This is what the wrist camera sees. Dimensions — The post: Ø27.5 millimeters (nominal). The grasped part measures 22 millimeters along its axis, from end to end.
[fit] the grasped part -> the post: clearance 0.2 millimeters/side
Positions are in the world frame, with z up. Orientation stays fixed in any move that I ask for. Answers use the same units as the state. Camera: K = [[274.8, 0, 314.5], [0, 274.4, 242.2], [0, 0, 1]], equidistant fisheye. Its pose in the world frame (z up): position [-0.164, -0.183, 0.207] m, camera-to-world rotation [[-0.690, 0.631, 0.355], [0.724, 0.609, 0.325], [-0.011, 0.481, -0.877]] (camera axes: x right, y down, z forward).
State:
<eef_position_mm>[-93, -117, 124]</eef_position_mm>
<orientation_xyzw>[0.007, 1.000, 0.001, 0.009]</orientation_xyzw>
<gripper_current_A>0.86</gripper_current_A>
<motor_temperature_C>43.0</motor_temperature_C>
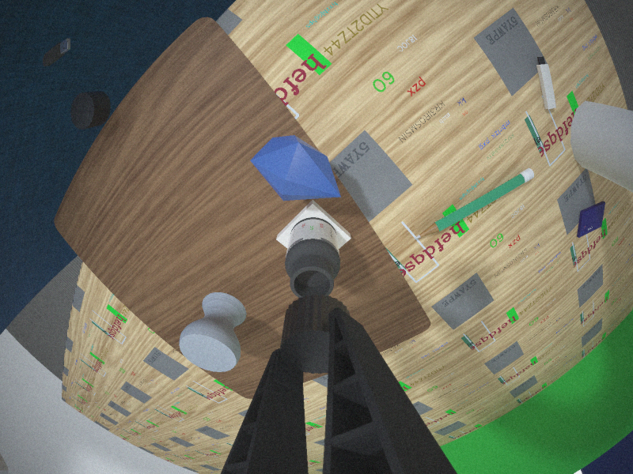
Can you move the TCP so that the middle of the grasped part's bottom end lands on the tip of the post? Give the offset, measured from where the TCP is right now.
[7, 2, -36]
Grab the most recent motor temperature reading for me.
43.0 C
